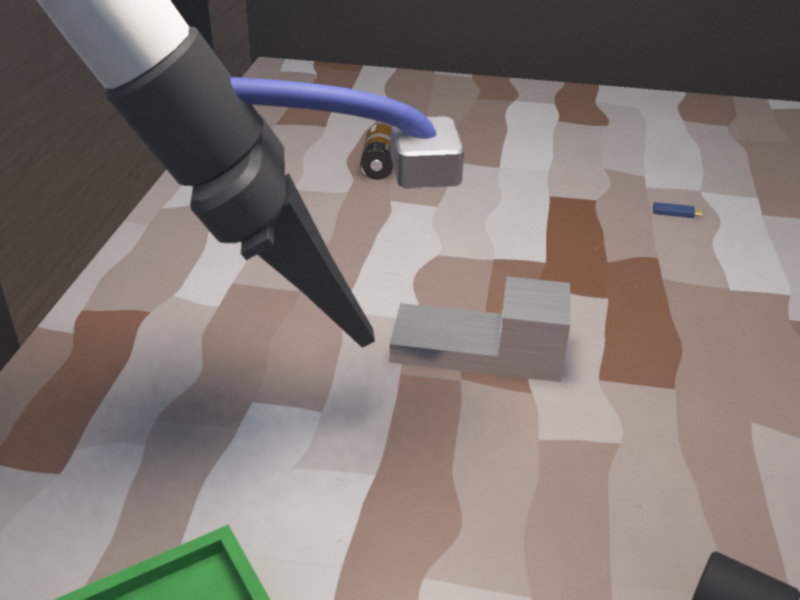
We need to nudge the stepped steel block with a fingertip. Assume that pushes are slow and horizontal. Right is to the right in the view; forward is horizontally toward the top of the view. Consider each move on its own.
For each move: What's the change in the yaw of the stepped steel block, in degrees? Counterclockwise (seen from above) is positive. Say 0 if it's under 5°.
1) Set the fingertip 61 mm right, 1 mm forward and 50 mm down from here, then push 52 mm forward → -20
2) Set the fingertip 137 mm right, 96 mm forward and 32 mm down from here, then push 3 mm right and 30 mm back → -17
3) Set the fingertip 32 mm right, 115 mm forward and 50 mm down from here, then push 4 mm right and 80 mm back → 39
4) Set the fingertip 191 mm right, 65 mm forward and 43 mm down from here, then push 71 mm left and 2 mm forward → 19
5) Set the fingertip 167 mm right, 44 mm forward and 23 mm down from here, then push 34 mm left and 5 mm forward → 0
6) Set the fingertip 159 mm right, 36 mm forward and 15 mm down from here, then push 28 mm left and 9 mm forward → 0
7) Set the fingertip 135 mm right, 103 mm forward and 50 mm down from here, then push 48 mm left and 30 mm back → 17
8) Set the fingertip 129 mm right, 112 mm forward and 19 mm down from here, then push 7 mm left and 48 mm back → -13
